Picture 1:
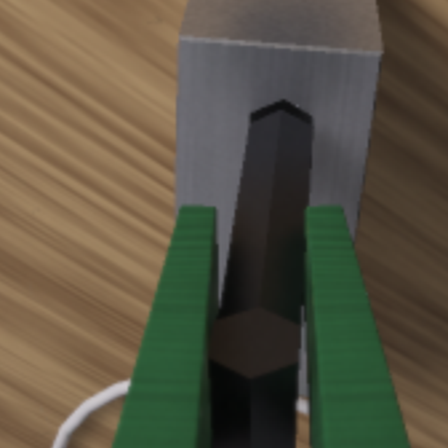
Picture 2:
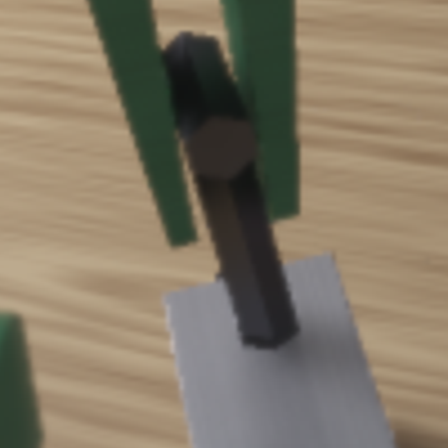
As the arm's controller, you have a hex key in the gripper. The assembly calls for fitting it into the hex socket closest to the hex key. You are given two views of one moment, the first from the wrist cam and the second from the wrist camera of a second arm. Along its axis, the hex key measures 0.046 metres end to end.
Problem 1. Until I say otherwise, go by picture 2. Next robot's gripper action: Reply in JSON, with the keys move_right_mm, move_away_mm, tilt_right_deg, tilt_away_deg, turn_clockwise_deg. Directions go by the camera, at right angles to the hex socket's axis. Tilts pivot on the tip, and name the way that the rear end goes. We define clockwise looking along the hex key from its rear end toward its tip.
{"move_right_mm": 0.0, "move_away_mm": 0.0, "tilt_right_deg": 2, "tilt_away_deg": 0, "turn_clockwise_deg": 4}
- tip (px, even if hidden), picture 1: (281, 138)
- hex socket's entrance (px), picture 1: (281, 131)
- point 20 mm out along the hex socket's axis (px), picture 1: (276, 225)
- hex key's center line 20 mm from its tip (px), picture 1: (270, 234)
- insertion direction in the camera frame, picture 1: [0.05, -0.47, 0.88]
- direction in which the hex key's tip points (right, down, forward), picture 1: [0.08, -0.47, 0.88]
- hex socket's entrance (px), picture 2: (268, 327)
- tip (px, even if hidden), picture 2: (266, 318)
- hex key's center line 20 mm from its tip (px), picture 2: (234, 212)
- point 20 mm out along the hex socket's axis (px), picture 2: (241, 220)
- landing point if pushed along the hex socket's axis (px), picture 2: (268, 327)
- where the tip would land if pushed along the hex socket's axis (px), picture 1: (281, 131)
